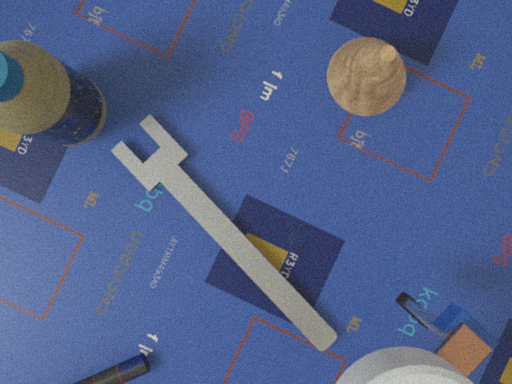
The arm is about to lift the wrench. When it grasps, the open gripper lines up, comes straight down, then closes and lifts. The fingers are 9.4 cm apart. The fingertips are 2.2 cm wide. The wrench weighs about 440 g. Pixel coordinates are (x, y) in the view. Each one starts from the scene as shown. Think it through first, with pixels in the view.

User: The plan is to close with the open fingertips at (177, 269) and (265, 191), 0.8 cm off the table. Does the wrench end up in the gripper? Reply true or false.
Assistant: Way in: clear.
The fingers overlap it by 0.4 cm from their tips.
Width at the pads: 1.9 cm
Once gripped, the pads press on it head-on.
Weight: about 440 g
Center of mass: (221, 228), 0.1 cm horizontally from the middle of where it's gripped
The pads can hold that.
Answer: true

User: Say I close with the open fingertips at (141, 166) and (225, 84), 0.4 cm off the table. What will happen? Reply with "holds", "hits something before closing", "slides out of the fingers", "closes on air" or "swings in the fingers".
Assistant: Way in: a finger hits the wrench at (142, 184).
Answer: hits something before closing

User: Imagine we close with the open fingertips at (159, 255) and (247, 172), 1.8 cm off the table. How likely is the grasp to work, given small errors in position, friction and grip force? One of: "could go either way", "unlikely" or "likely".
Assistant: Way in: clear.
Between the pads: nothing. They close 0.7 cm short of it.
Answer: unlikely

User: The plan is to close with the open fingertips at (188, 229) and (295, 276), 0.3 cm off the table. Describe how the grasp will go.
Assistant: Way in: a finger hits the wrench at (293, 287).
Answer: A finger hits the wrench on the way in.

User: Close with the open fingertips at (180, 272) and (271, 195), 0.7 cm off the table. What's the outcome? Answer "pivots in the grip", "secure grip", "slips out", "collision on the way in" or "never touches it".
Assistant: Way in: clear.
The fingers overlap it by 0.4 cm from their tips.
Width at the pads: 2.0 cm
Once gripped, the pads press on it head-on.
Weight: about 440 g
Center of mass: (221, 228), 0.6 cm horizontally from the middle of where it's gripped
The pads can hold that.
Answer: secure grip
